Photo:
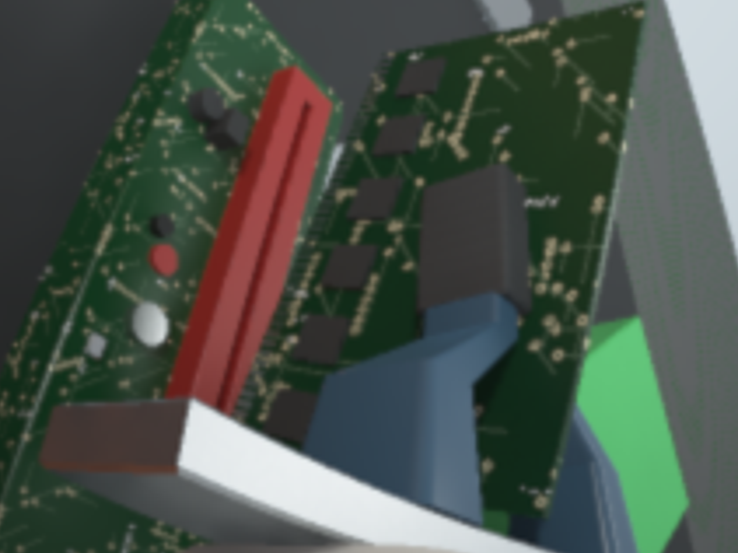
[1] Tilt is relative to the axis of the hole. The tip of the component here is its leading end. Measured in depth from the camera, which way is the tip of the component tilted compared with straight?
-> Away from the camera

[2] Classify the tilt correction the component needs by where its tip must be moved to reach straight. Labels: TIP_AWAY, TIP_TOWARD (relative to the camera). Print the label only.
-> TIP_TOWARD

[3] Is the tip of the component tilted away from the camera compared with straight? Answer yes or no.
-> yes

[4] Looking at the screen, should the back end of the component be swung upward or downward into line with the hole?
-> upward

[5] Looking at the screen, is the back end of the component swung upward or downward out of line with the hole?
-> downward

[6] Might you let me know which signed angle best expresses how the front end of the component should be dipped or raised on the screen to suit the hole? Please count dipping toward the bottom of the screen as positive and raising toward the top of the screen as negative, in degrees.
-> +9°

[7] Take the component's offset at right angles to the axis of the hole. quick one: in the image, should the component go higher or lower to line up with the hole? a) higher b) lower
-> b

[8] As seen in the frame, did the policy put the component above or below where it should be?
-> Above

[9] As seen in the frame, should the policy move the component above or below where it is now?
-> Below
